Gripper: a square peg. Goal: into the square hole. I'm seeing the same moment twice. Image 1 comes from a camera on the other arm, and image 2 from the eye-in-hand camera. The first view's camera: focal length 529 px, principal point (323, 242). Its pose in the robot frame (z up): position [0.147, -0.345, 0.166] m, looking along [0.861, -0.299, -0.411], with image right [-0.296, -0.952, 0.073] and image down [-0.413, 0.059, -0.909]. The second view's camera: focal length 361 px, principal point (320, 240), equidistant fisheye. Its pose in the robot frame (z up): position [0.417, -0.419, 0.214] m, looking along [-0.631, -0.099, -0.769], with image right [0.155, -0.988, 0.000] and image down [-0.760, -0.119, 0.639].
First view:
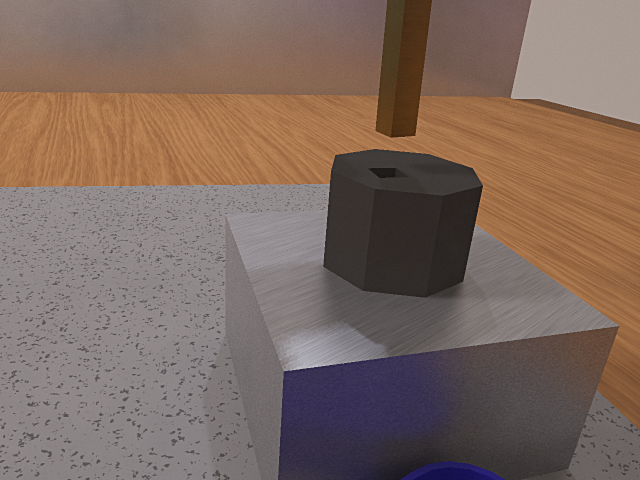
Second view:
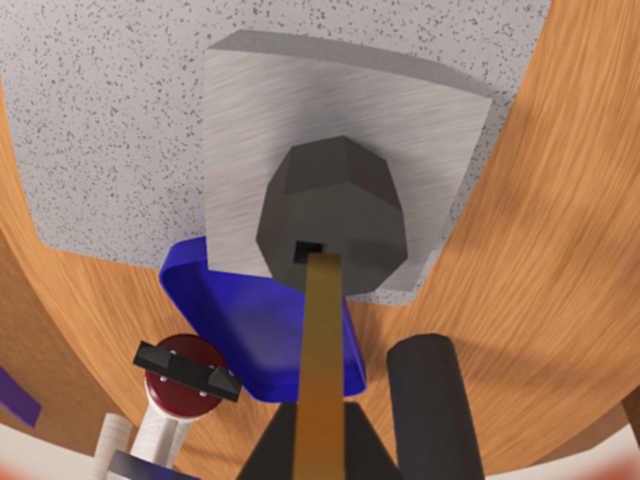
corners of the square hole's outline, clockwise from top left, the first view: (367, 168), (395, 167), (409, 177), (379, 177)
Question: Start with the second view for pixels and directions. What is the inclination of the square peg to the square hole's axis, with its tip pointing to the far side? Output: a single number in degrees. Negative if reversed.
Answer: +0.1
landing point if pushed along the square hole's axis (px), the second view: (324, 240)
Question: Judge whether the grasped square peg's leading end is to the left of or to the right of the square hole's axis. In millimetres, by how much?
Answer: right, 5.5 mm
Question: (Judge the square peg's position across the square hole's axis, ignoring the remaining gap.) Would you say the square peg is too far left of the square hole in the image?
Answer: No
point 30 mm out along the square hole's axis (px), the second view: (307, 314)
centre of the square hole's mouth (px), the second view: (309, 253)
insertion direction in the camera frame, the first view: [-0.07, 0.91, 0.41]
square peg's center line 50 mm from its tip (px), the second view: (321, 397)
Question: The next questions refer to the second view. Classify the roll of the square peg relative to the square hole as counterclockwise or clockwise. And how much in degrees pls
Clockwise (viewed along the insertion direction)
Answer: counterclockwise, 8.9°
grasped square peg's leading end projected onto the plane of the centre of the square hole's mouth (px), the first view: (390, 166)
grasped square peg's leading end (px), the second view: (324, 265)
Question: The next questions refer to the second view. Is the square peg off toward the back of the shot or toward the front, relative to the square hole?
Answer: Toward the front
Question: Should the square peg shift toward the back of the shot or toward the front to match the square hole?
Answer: Toward the back
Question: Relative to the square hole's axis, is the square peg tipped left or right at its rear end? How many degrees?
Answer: left, 1.5°
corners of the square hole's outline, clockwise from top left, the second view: (296, 240), (327, 244), (322, 266), (292, 263)
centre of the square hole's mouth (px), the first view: (387, 172)
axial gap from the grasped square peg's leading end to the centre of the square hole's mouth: 13.2 mm
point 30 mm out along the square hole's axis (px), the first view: (398, 91)
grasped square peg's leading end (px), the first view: (395, 133)
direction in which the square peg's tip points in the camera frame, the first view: [-0.05, 0.91, 0.42]
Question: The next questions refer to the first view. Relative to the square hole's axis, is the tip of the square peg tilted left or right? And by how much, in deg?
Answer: right, 1.3°
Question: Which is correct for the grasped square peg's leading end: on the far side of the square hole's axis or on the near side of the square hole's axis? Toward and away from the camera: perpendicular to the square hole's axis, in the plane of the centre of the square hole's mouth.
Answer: far side
